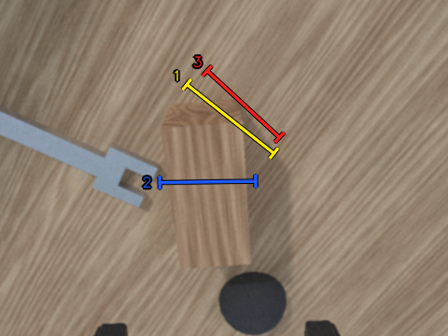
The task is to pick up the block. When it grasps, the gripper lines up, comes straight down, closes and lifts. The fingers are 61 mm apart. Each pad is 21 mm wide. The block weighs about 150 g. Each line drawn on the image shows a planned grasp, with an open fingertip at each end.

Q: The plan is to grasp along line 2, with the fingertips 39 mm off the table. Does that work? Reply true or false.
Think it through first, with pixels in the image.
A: Open fingertips: (159, 182) and (255, 181)
Way in: clear.
The fingers overlap it by 18 mm from their tips.
Width at the pads: 46 mm
Once gripped, the pads press on it head-on.
Weight: about 150 g
Center of mass: (209, 181), 5 mm horizontally from the middle of where it's gripped
The pads can hold that.
Answer: true
